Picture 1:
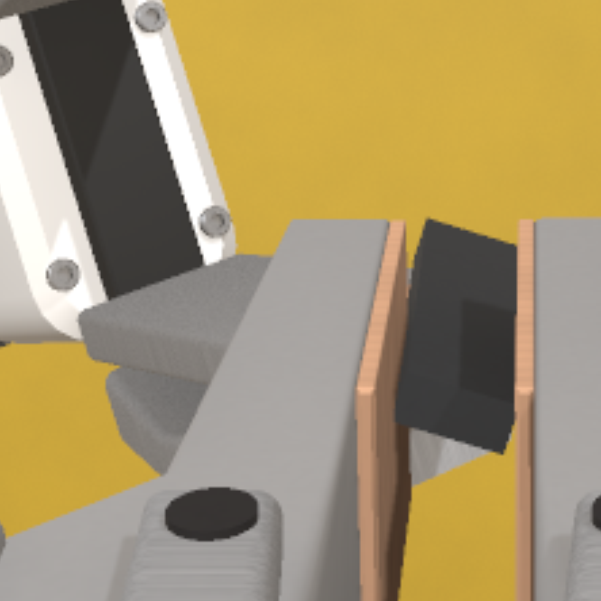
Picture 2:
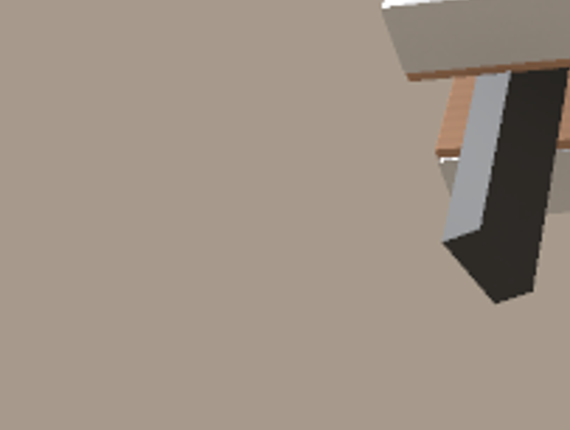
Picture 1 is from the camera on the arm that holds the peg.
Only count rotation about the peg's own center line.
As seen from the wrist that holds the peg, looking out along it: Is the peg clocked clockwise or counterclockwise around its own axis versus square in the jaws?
clockwise
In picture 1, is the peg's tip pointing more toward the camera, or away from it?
away
